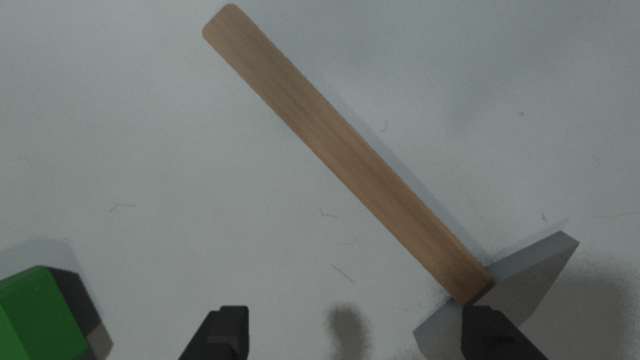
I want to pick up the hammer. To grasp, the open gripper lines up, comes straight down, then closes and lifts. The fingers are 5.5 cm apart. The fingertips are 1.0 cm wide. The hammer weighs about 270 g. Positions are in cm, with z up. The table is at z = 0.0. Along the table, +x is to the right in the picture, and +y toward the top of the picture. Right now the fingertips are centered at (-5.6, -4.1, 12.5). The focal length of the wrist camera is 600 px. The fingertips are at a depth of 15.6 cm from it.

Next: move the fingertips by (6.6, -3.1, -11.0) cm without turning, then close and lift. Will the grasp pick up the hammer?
Yes.

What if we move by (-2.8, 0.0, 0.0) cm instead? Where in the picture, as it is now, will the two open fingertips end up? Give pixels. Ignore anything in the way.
(142, 329) and (354, 329)

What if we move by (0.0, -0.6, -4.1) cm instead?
(263, 296) and (431, 296)
